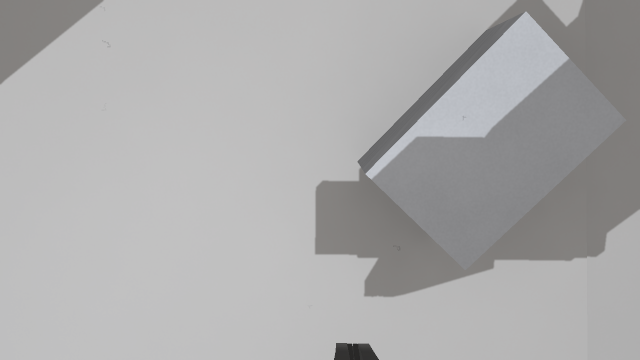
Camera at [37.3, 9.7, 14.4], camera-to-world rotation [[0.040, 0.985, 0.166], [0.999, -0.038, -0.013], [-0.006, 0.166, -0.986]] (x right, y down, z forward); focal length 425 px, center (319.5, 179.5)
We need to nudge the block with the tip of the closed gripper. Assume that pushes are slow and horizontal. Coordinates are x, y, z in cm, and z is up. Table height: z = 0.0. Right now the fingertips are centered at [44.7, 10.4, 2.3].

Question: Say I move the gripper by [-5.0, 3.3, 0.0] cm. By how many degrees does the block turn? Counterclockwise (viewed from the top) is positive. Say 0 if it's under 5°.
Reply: 0
